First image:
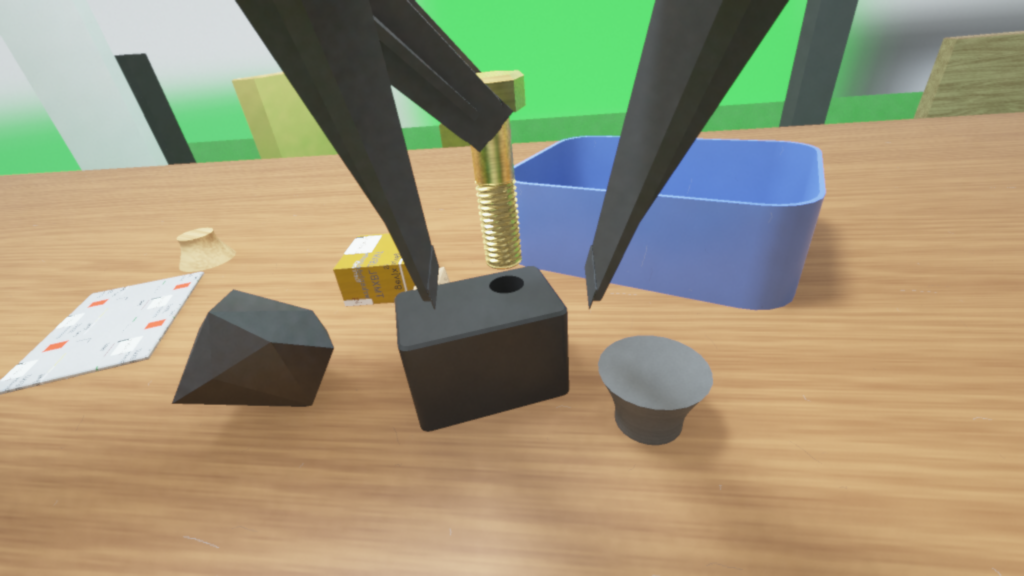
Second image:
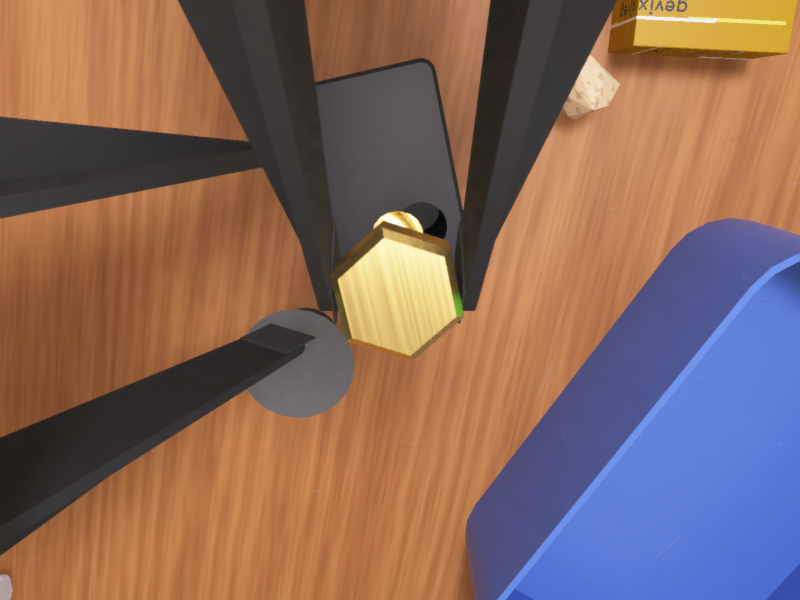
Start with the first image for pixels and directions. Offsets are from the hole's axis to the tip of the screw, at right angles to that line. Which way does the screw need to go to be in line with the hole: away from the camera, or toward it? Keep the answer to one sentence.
It needs to go away from the camera.
